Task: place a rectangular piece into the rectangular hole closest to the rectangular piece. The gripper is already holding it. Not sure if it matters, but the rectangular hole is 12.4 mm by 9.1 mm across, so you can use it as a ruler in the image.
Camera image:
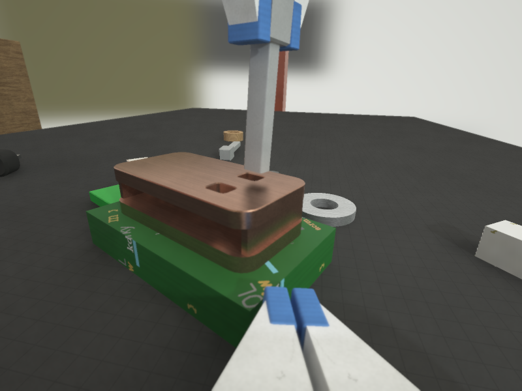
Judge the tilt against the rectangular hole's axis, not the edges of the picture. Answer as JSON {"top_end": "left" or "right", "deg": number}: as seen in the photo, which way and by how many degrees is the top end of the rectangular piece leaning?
{"top_end": "right", "deg": 3}
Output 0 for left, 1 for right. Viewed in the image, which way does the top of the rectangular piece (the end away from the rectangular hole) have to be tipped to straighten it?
0
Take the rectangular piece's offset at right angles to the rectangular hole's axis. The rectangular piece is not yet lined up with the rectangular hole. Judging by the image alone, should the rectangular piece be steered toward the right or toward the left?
Toward the left
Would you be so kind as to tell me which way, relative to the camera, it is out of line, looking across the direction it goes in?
Toward the camera
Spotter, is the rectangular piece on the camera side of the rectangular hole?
Yes
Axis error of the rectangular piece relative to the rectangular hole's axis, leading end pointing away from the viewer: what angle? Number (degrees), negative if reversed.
-1
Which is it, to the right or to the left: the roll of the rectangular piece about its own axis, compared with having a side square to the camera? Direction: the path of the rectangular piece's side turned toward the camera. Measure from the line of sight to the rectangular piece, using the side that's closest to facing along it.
Left
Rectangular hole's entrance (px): (250, 176)
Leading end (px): (256, 169)
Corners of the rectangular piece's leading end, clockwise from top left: (243, 168), (252, 166), (269, 170), (260, 173)
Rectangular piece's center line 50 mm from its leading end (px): (264, 57)
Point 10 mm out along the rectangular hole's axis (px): (250, 157)
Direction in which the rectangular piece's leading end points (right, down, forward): [-0.07, 0.94, 0.33]
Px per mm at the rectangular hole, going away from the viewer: 0.6
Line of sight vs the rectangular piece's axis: 75°
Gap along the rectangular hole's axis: 5 mm
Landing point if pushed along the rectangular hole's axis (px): (256, 179)
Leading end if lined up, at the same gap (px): (250, 167)
